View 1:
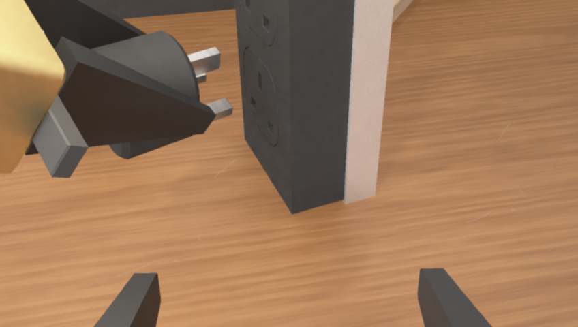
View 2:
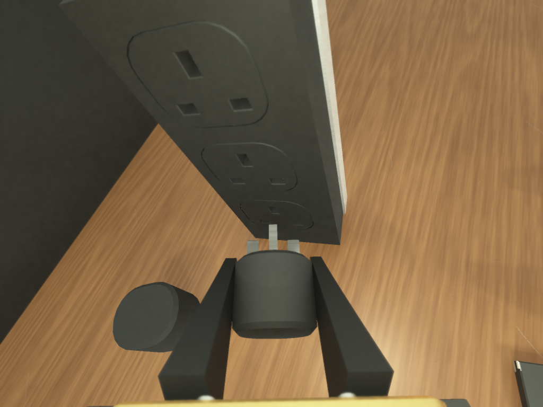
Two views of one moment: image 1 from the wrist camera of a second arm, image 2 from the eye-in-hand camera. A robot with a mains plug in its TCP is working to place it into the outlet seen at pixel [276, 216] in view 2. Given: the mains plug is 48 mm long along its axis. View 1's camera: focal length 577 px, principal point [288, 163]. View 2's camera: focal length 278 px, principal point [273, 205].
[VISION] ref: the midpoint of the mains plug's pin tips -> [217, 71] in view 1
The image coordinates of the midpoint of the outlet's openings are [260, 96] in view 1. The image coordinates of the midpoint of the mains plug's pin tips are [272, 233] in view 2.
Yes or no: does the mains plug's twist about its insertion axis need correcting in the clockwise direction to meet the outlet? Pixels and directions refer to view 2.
No
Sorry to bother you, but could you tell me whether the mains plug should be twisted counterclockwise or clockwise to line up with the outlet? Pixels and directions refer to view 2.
Counterclockwise
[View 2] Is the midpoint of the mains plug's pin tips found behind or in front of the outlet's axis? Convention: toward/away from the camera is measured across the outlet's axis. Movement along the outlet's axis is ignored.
in front
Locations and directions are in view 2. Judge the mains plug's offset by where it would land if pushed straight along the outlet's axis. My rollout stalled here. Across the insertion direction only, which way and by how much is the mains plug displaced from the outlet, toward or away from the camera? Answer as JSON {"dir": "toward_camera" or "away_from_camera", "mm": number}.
{"dir": "toward_camera", "mm": 21.8}
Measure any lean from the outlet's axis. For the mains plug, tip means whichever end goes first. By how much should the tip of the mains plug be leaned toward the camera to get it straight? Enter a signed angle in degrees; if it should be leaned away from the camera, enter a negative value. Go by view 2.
5°
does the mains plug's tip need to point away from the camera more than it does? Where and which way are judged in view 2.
no
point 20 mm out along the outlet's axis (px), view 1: [217, 105]
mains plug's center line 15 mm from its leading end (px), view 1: [184, 82]
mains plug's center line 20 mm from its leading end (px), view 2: [273, 271]
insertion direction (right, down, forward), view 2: [0.20, -0.87, 0.45]
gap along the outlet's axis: 20.4 mm
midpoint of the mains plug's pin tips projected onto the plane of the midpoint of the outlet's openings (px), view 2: [280, 200]
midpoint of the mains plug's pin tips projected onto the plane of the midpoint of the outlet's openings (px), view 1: [264, 62]
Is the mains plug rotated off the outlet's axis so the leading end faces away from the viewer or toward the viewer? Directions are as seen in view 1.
away
